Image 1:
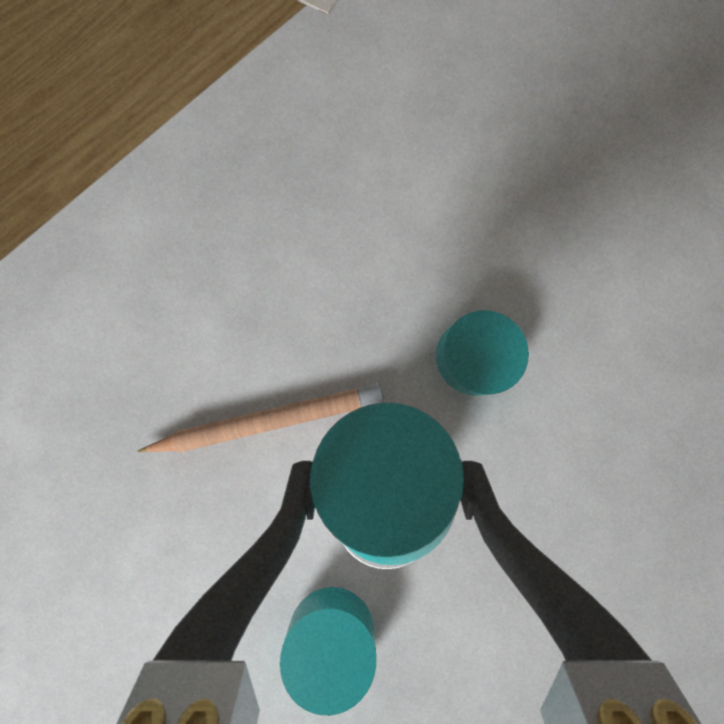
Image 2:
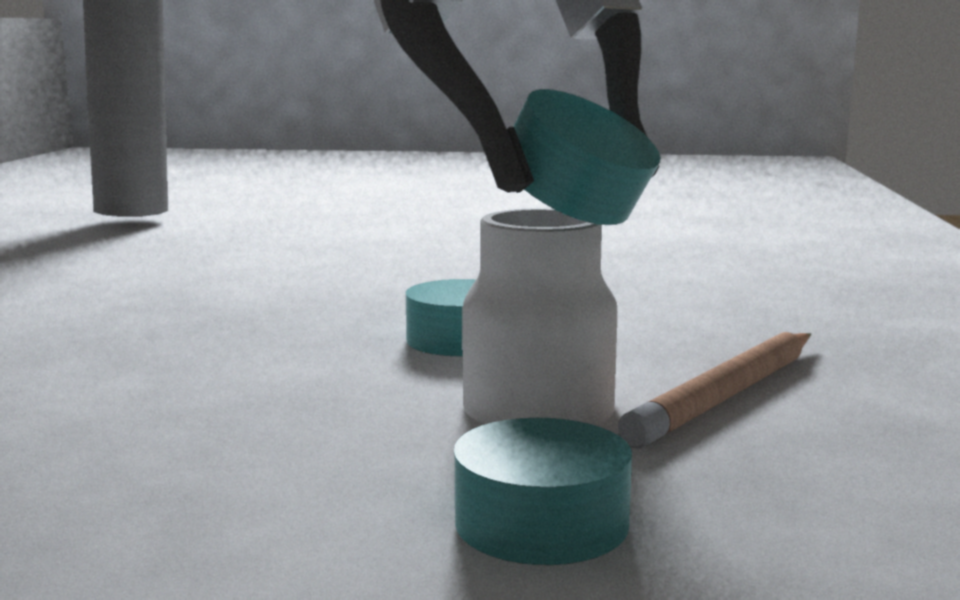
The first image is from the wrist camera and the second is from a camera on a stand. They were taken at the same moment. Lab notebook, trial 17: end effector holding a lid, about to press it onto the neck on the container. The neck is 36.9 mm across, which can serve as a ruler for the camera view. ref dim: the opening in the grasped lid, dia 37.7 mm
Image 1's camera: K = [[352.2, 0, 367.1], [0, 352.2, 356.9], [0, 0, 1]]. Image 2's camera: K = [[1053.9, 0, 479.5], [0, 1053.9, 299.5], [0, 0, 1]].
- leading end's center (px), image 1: x=389, y=489
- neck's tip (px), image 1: x=387, y=513
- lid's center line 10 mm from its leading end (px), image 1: x=387, y=480
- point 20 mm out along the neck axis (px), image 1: x=392, y=534
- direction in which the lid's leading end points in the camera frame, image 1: [0.12, 0.58, 0.81]
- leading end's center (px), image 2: x=565, y=183
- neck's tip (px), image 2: x=541, y=218
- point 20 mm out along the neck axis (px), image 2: x=542, y=151
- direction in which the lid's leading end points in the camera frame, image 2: [-0.40, 0.78, 0.49]
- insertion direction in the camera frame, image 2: [0.00, 0.97, 0.25]
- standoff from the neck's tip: 11.6 mm
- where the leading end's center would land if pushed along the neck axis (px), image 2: x=564, y=222
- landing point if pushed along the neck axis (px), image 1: x=386, y=481

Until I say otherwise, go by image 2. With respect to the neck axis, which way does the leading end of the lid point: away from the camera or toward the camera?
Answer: away

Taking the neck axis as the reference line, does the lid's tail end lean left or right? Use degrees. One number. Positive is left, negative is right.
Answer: -25

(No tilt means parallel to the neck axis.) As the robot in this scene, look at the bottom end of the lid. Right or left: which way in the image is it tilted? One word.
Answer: left

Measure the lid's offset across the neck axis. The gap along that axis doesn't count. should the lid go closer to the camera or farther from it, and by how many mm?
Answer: farther from the camera, 7.9 mm

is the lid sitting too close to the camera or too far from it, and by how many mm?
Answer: too close to the camera, 7.9 mm
